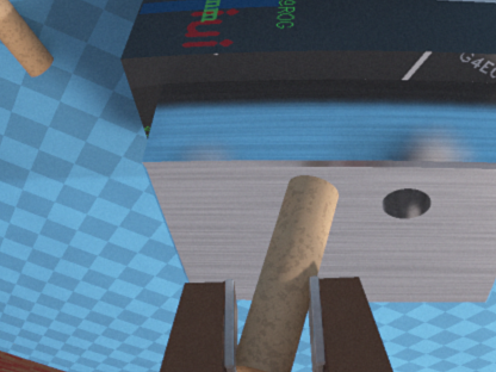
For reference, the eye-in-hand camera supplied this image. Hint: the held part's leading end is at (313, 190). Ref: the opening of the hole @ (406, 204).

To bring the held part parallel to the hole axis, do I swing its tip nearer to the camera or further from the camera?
Further

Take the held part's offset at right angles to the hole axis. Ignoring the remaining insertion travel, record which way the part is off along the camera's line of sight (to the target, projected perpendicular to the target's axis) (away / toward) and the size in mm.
Toward, 21.6 mm

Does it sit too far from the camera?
No.

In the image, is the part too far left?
Yes

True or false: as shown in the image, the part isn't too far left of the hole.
False

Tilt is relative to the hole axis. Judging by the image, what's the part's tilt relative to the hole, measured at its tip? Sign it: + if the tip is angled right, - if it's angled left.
13°

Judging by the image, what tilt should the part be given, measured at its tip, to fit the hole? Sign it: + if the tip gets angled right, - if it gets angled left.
-13°
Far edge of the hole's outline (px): (405, 218)
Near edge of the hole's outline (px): (407, 188)
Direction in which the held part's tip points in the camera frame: [0.26, -0.86, 0.43]
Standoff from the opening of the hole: 12.6 mm
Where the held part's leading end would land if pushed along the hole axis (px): (314, 143)
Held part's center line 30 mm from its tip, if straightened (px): (307, 330)
